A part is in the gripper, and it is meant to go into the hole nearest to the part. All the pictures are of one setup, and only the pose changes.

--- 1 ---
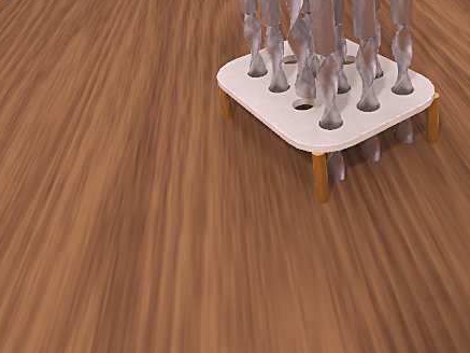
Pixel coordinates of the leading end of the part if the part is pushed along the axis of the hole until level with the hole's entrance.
(308, 115)

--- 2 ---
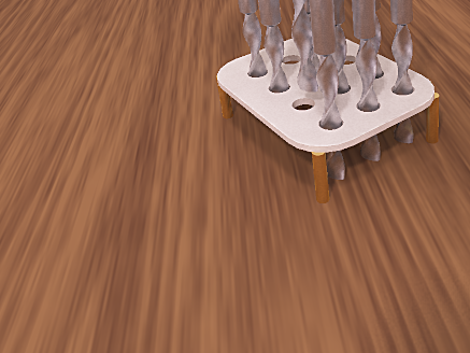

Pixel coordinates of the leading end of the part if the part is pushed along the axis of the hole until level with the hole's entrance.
(310, 106)
